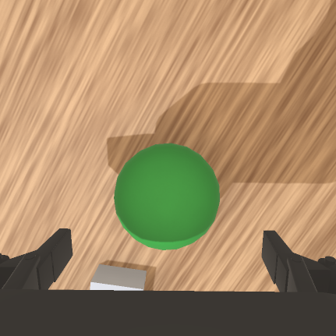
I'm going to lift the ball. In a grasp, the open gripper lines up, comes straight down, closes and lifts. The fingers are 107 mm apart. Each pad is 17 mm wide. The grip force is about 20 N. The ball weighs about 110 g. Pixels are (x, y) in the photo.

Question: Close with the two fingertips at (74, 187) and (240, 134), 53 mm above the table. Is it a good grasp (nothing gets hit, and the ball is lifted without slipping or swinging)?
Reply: No.
